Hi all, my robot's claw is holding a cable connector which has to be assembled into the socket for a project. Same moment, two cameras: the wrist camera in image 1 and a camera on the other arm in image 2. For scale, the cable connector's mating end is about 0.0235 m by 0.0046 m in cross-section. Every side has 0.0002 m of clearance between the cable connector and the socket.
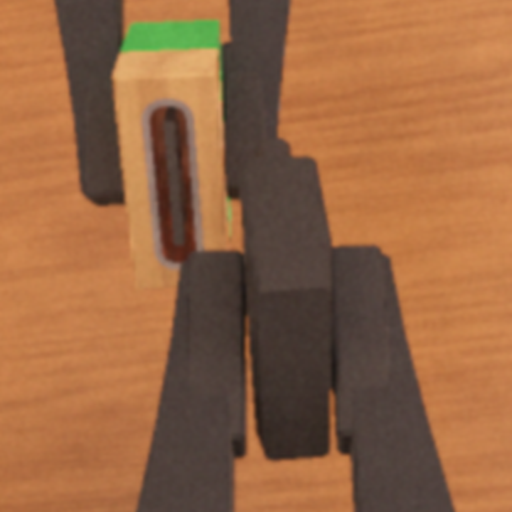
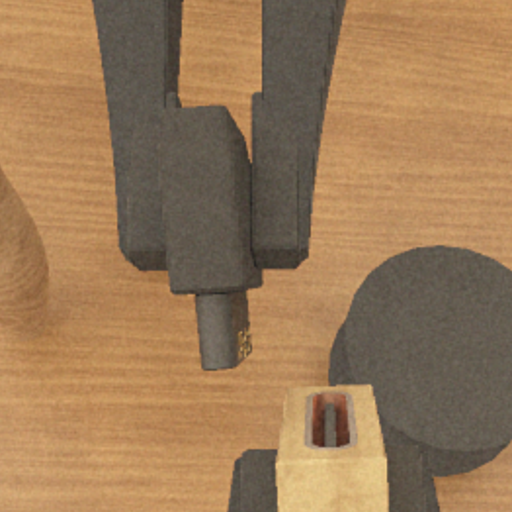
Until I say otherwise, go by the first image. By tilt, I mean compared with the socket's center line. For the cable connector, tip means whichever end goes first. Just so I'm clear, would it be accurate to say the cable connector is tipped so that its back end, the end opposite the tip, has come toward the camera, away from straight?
No
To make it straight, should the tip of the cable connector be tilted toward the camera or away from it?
The tip should be tilted 8.4° away from the camera.
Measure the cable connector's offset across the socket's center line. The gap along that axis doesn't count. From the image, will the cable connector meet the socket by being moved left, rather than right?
Yes
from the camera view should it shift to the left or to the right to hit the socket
to the left
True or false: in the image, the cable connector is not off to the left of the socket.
True
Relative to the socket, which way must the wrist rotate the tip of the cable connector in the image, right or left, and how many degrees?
Right, 3.0 degrees
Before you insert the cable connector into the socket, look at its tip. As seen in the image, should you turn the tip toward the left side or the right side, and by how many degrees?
The right side, 3.0 degrees
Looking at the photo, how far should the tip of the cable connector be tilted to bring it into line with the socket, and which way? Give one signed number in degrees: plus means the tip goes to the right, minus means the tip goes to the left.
3.0°
